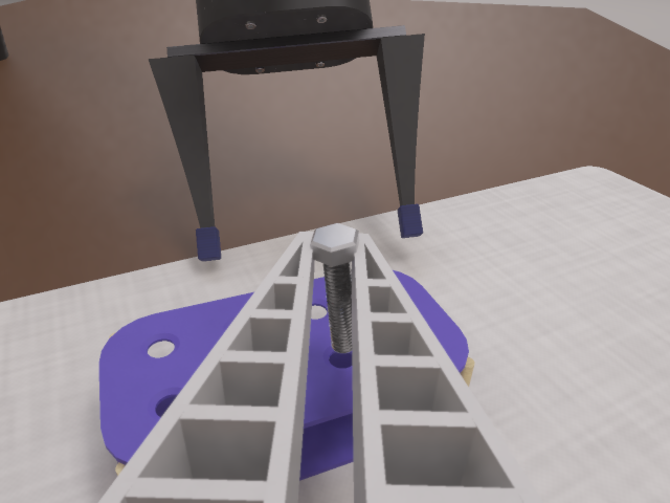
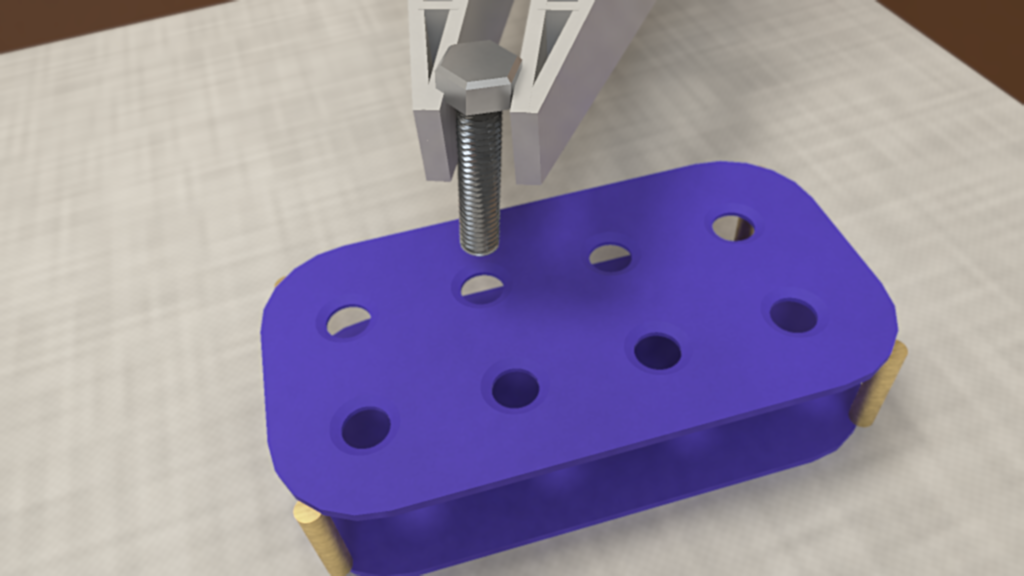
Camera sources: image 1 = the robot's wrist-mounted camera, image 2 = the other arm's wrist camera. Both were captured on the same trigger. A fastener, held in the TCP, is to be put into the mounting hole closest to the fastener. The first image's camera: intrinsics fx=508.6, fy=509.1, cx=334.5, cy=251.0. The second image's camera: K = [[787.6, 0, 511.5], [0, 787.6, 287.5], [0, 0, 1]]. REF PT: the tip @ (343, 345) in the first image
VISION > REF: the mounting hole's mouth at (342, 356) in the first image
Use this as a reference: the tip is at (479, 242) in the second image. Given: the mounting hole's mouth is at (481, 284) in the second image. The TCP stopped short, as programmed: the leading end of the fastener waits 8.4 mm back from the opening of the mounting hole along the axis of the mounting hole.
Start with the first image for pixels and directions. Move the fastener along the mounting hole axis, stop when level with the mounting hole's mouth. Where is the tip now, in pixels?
(342, 364)

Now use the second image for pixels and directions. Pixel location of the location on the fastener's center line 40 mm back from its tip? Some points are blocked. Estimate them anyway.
(479, 66)

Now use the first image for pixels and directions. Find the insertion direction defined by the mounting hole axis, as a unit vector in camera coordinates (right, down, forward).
[-0.03, 0.83, 0.55]

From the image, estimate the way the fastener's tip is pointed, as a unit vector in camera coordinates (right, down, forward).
[0.07, 0.83, 0.55]

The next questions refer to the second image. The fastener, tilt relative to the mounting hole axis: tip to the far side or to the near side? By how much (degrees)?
far side, 1.3°

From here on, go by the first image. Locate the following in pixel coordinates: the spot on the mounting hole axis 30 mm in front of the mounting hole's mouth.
(345, 283)

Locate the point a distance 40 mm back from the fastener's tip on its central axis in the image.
(334, 238)

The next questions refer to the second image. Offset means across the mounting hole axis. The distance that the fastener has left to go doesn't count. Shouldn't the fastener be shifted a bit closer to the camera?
Yes

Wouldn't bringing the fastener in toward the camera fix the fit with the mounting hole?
Yes

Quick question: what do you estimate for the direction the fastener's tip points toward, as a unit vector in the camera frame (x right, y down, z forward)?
[-0.03, 0.66, 0.75]

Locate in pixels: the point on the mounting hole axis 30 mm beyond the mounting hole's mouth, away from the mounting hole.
(465, 169)

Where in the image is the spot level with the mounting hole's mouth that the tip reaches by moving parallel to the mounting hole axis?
(483, 271)
